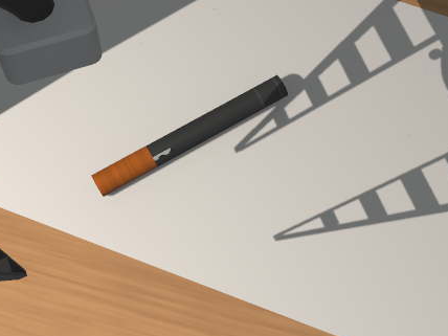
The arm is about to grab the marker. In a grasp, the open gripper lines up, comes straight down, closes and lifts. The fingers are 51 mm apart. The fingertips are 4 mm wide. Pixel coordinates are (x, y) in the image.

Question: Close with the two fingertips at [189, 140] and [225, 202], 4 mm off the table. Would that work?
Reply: No.
